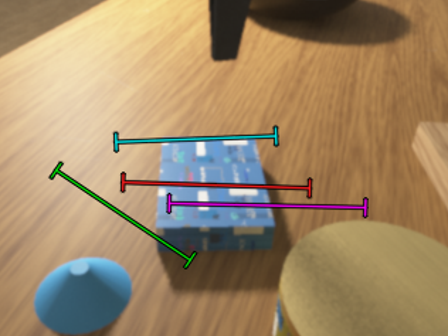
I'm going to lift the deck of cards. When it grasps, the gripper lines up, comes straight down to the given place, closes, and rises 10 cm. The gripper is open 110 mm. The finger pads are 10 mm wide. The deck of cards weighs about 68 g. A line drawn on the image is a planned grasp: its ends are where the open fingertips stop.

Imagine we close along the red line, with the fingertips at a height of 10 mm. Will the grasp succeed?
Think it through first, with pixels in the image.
Open fingertips: [123, 182] and [309, 188]
Way in: clear.
The fingers overlap it by 7 mm from their tips.
Width at the pads: 60 mm
Once gripped, the pads press on it head-on.
Weight: about 68 g
Center of mass: [211, 187], 1 mm horizontally from the middle of where it's gripped
The pads can hold that.
Answer: Yes
